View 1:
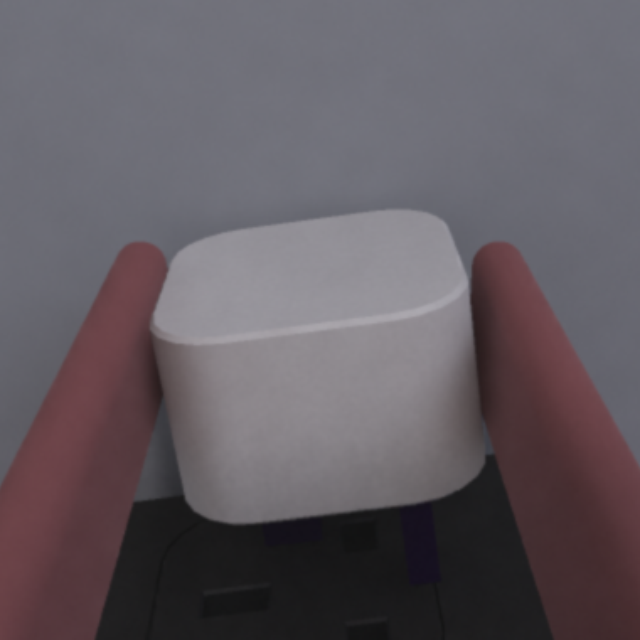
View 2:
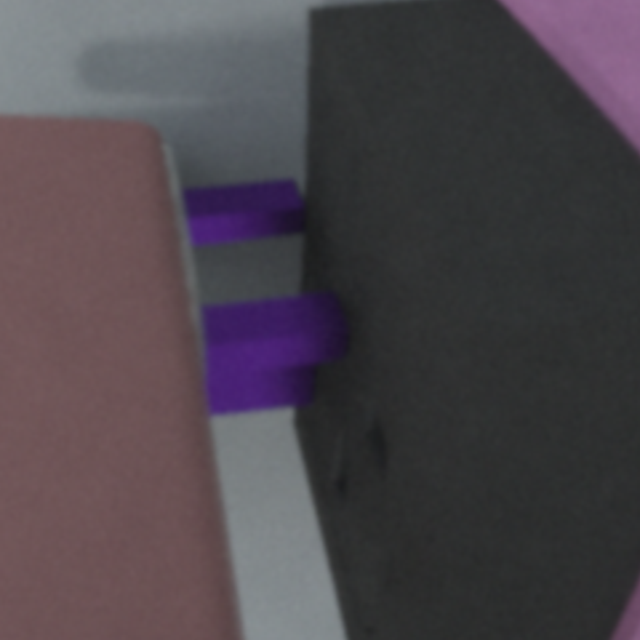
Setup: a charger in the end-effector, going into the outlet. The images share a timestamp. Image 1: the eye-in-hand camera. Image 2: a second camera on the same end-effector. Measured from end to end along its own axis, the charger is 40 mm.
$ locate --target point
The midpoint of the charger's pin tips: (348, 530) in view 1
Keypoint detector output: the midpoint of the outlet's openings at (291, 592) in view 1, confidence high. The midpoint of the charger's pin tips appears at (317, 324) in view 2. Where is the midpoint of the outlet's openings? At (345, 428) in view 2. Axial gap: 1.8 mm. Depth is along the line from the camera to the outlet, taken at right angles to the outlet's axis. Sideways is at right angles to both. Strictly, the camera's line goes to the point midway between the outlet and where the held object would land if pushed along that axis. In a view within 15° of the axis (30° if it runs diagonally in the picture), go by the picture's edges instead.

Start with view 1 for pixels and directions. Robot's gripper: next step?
Move the charger 8.9 mm left and 8.9 mm toward the camera. Then slide it straight in.
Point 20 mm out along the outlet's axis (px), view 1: (268, 461)
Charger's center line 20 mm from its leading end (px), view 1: (328, 404)
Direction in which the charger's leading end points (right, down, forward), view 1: [0.14, 0.94, 0.32]
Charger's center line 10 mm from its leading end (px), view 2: (232, 334)
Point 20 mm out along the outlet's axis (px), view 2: (171, 448)
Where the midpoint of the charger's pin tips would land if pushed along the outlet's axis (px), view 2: (332, 322)
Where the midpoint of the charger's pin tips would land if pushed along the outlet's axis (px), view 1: (349, 541)
